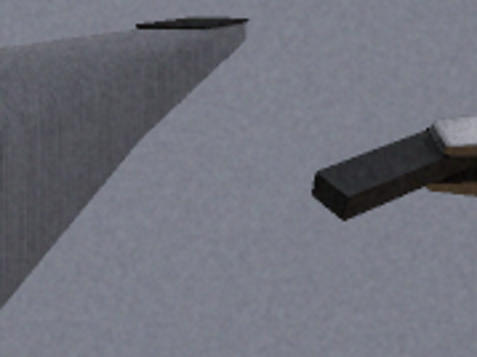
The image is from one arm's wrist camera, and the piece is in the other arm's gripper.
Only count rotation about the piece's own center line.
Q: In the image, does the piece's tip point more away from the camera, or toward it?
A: toward

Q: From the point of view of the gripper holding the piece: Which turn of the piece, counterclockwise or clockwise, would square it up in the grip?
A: counterclockwise
